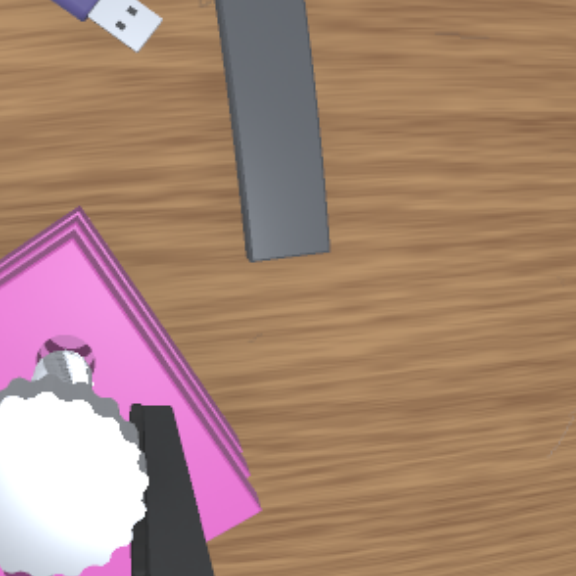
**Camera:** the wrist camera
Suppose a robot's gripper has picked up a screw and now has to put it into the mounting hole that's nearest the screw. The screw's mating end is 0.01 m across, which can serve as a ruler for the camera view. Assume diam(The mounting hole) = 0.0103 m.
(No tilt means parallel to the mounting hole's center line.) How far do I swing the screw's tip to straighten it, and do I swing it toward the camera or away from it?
4°, toward the camera

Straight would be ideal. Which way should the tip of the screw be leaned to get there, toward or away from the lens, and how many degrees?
Toward the lens, 4°

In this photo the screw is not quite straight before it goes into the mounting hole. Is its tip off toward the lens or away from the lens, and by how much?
Away from the lens, 4°
